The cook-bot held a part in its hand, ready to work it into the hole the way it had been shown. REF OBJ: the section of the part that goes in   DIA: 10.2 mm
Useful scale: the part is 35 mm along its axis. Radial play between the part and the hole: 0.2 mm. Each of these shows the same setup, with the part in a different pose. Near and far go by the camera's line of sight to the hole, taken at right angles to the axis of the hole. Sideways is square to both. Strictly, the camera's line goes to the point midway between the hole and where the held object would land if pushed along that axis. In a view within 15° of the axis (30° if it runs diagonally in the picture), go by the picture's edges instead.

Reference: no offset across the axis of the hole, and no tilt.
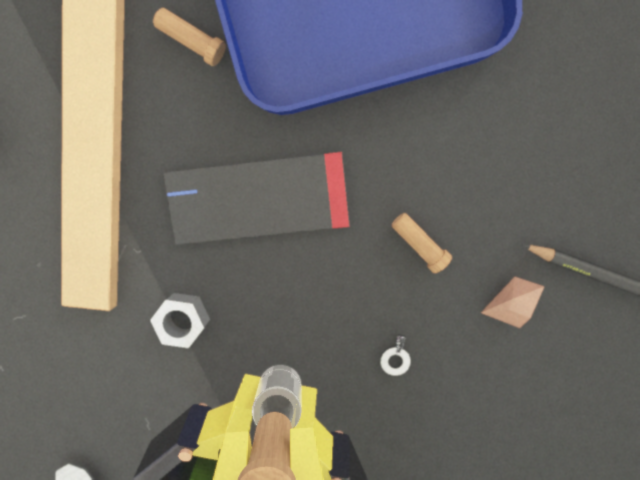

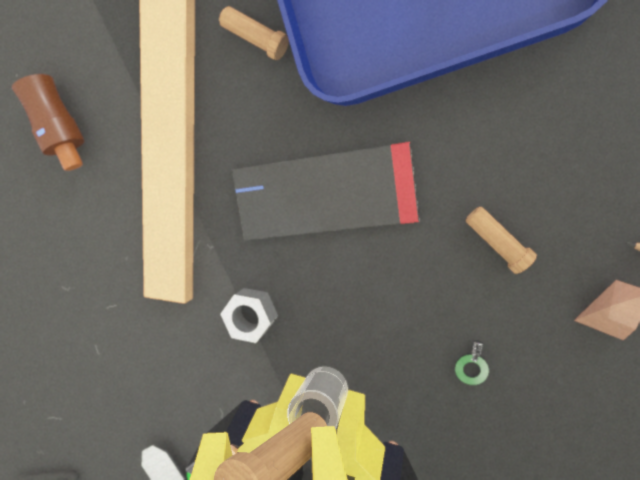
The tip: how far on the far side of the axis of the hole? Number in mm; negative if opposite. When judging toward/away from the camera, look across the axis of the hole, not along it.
1

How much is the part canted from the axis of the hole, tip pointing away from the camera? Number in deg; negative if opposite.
-8

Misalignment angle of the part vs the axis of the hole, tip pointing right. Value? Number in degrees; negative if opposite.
16

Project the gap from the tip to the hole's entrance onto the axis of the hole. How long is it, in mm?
5 mm

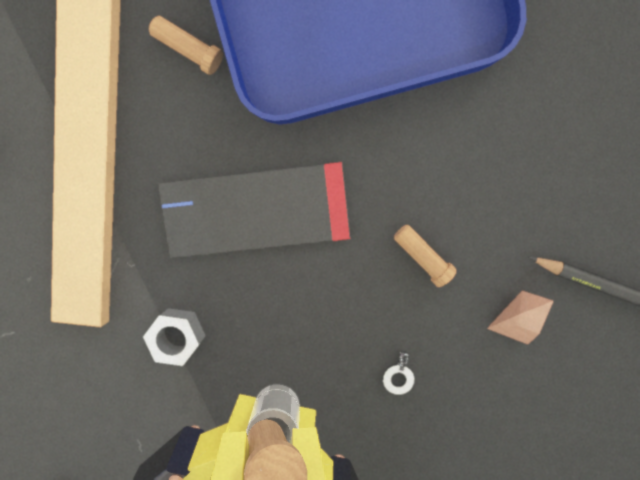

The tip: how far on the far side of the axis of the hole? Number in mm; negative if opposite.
0

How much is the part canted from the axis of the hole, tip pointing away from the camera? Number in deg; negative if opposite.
10

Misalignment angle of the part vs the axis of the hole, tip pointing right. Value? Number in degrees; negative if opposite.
-7

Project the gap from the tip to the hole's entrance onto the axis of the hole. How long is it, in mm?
3 mm

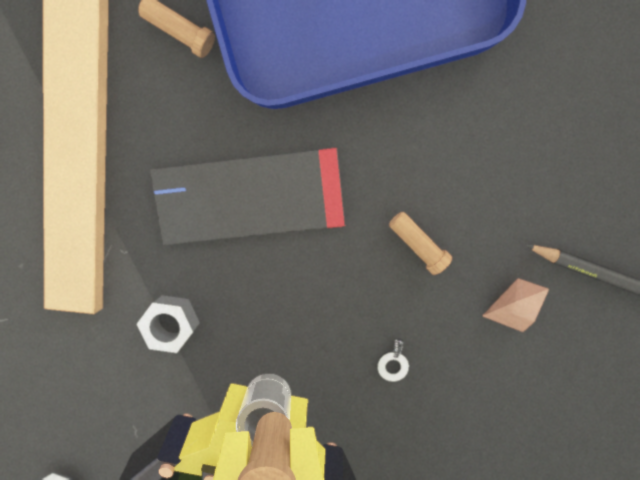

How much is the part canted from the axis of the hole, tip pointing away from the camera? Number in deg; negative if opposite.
0

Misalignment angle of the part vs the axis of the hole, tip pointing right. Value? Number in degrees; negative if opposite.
0

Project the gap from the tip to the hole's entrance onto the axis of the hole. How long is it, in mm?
2 mm

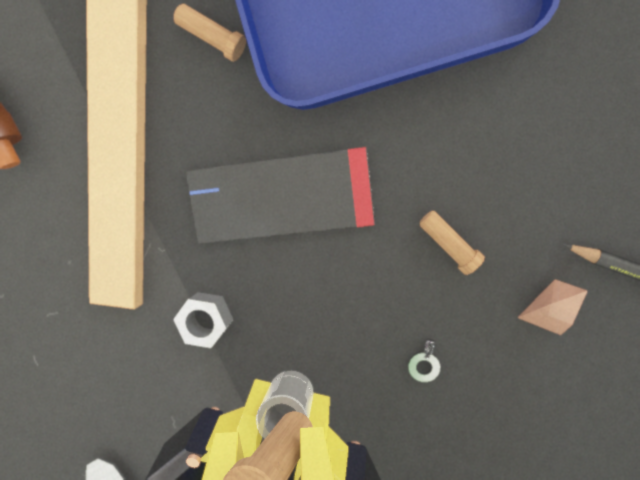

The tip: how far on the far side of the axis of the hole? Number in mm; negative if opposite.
-1

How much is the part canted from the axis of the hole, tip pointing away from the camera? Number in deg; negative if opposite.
-4

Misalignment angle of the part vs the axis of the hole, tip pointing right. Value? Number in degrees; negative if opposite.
11

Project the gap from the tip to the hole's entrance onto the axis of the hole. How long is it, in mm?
4 mm

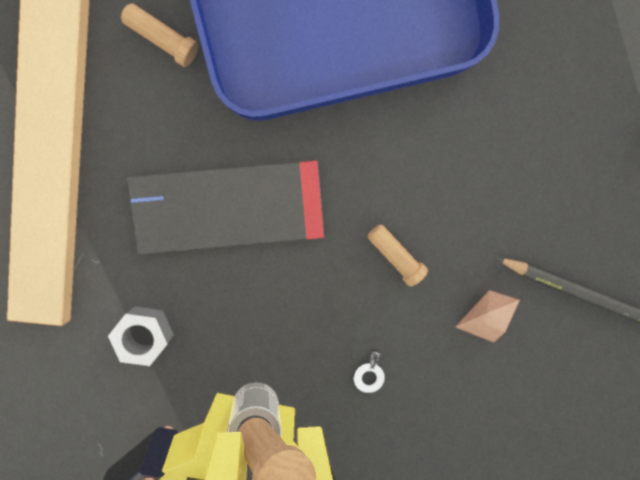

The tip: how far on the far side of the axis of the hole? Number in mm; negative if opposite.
0

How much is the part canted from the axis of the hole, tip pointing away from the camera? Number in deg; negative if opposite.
5

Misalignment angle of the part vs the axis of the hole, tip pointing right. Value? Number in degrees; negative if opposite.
-12

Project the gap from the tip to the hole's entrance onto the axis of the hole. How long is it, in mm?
1 mm

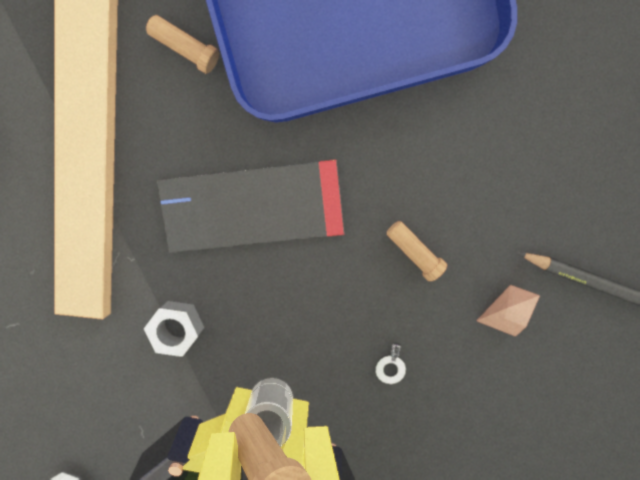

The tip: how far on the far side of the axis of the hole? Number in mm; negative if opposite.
-3

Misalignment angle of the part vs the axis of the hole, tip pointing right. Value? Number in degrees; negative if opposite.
-21

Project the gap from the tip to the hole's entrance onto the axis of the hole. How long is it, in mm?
12 mm

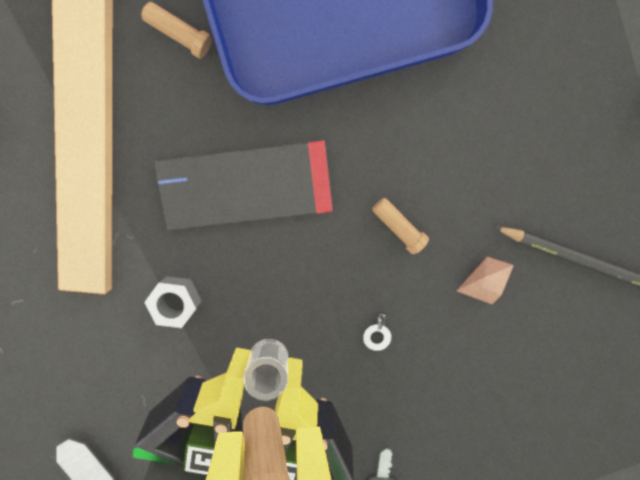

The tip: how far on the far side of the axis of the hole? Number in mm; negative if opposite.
2

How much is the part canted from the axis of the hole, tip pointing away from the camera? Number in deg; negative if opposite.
-7

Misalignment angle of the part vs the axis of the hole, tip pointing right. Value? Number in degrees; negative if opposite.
-8

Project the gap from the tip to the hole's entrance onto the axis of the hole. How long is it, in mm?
29 mm
